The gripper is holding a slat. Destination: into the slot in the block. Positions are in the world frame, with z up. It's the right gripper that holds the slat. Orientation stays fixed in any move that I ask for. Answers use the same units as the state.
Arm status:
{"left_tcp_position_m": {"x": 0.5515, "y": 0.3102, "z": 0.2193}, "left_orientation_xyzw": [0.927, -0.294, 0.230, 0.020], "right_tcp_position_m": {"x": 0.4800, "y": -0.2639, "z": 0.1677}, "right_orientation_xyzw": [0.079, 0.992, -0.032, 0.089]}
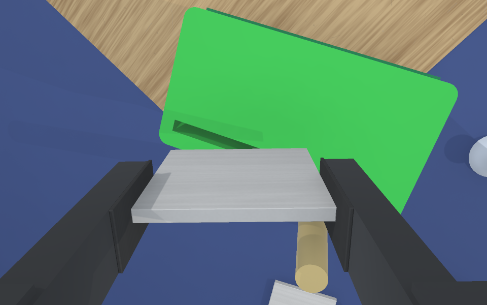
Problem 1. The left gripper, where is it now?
{"x": 0.5515, "y": 0.3102, "z": 0.2193}
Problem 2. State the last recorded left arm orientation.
[0.927, -0.294, 0.230, 0.020]
